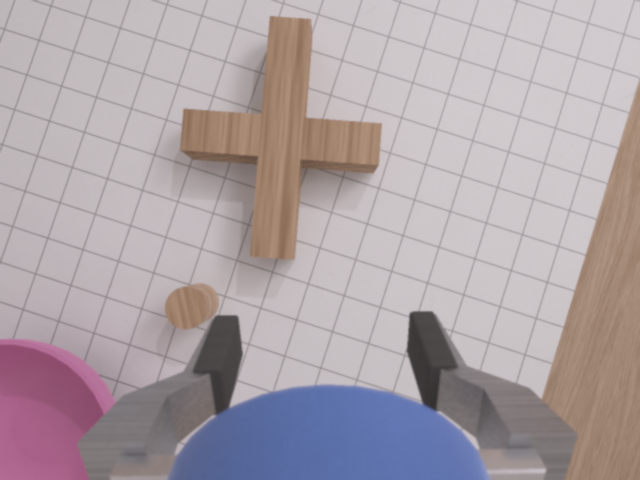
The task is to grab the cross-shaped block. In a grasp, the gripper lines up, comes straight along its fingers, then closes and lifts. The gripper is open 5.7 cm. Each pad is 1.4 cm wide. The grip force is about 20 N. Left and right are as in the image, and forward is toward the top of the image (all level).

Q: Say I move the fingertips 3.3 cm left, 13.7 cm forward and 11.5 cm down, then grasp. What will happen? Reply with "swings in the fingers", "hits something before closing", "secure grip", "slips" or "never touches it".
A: never touches it

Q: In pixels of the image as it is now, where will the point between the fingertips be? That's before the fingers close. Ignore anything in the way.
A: (271, 79)

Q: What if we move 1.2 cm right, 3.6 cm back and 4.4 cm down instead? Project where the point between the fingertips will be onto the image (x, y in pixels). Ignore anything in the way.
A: (351, 396)

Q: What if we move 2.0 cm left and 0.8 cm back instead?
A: (265, 356)

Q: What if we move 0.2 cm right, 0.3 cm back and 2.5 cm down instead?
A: (329, 330)
